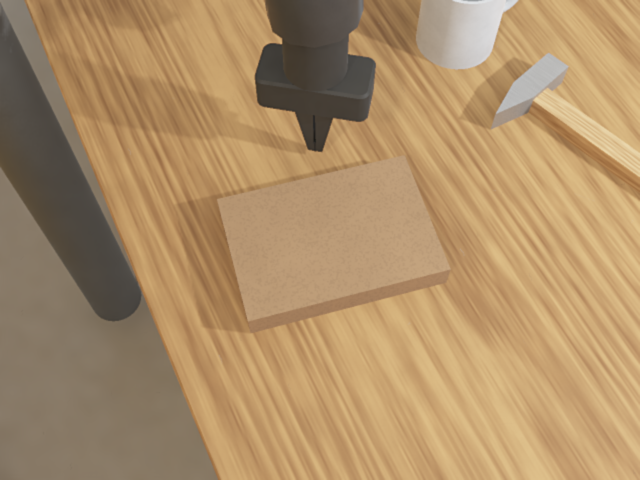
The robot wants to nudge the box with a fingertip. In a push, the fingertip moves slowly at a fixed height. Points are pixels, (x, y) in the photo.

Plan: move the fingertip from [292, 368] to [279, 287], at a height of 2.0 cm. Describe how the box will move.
It slides, and turns clockwise by about 15° (seen from above).
